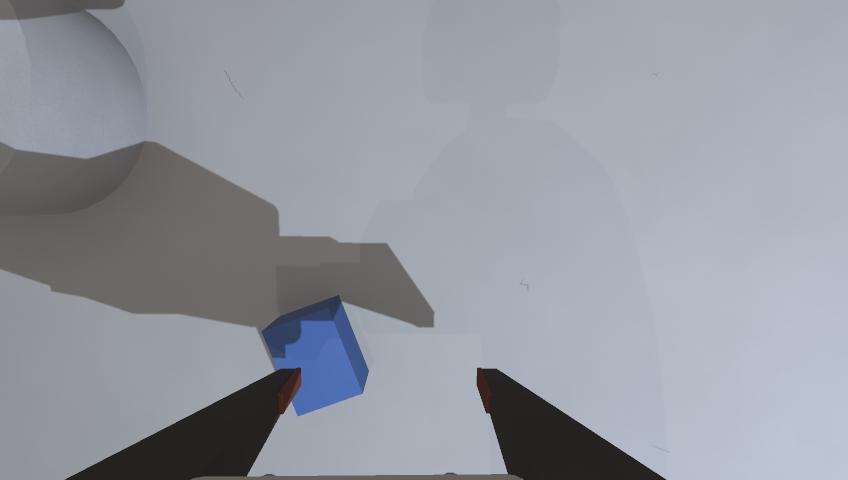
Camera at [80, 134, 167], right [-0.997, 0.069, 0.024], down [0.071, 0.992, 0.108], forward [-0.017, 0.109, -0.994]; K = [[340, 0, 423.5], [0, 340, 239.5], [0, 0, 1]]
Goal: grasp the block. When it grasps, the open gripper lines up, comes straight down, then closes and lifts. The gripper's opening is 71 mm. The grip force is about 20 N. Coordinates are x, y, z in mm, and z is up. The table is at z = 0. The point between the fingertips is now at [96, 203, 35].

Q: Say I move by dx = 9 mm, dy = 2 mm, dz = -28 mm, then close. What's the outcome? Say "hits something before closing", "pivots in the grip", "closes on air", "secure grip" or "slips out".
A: hits something before closing
